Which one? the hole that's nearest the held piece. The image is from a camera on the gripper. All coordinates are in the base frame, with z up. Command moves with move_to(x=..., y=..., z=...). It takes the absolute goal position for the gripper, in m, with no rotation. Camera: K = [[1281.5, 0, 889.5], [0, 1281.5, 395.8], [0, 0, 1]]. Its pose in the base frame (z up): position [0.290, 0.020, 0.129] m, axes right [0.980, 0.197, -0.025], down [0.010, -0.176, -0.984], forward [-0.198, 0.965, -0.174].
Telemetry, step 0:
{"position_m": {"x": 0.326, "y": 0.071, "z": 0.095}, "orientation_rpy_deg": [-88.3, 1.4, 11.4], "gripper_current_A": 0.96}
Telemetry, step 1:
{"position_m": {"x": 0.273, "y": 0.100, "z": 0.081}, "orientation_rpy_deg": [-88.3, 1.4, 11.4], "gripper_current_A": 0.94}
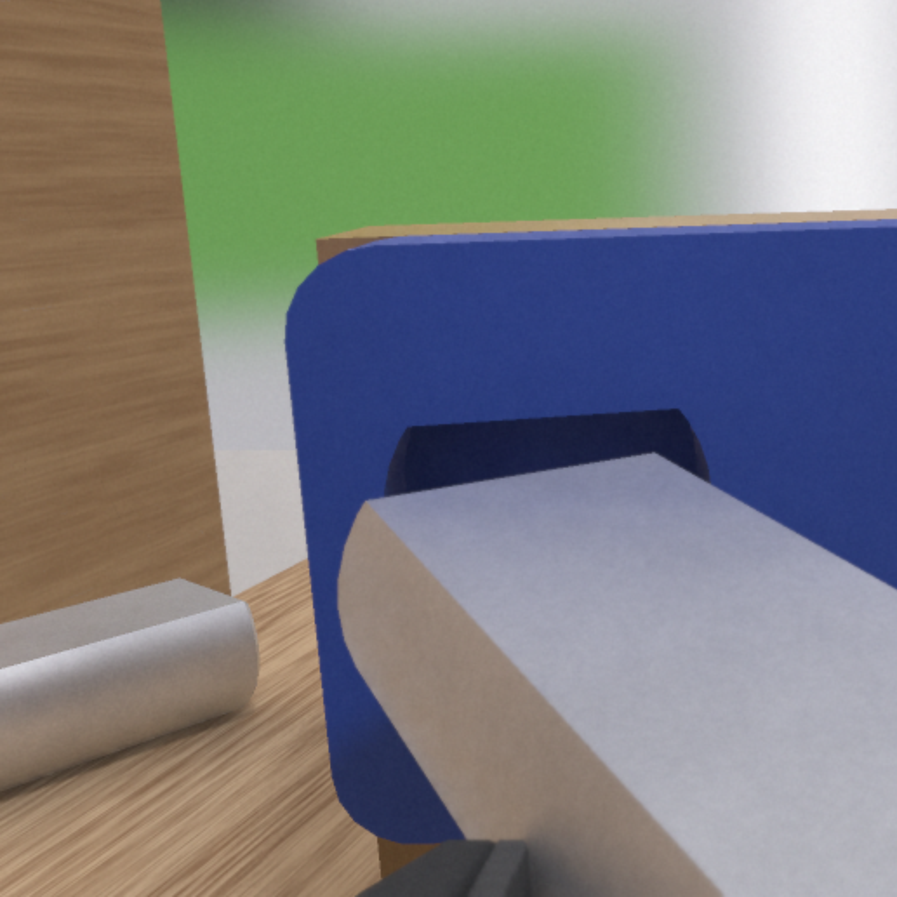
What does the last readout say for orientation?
[-88.3, 1.4, 11.4]
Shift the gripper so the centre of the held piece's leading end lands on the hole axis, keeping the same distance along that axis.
move_to(x=0.276, y=0.101, z=0.084)
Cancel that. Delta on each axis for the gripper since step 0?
{"x": -0.053, "y": 0.029, "z": -0.014}
